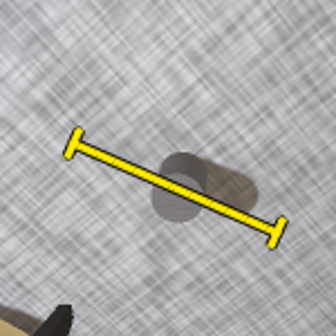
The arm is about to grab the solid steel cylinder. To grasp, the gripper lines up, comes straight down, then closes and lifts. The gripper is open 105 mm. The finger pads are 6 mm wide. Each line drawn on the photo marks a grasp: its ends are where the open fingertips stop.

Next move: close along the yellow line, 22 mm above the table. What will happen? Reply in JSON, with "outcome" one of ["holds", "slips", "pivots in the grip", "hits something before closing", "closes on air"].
{"outcome": "holds"}
